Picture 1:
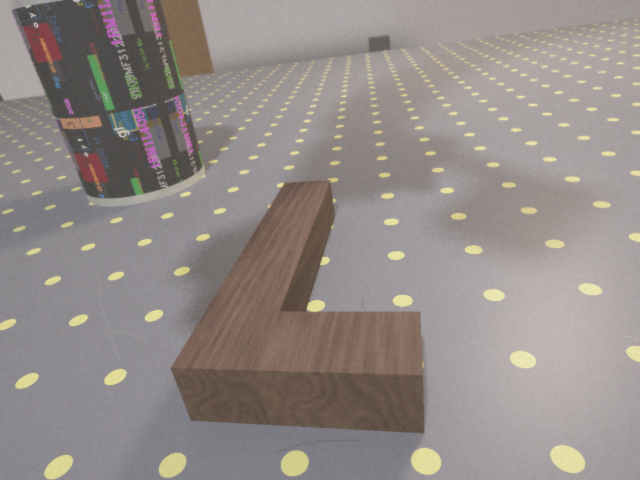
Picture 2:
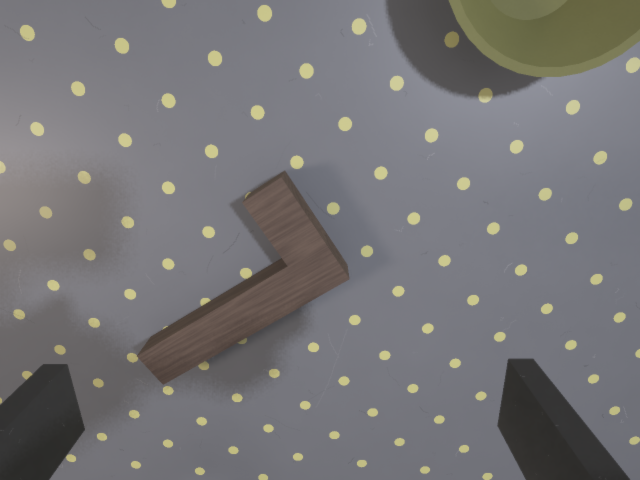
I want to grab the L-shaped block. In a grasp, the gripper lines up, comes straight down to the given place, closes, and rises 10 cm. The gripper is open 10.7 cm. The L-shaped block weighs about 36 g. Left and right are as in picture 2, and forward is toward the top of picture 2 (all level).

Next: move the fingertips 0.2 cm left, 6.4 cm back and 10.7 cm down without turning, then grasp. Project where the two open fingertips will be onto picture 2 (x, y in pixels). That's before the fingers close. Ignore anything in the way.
[207, 354] and [400, 352]

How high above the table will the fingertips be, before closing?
0.5 cm

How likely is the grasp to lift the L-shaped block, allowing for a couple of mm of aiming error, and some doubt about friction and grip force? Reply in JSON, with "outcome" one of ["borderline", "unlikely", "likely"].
{"outcome": "unlikely"}

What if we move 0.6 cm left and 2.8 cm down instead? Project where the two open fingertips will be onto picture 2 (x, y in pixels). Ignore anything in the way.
[111, 333] and [445, 328]
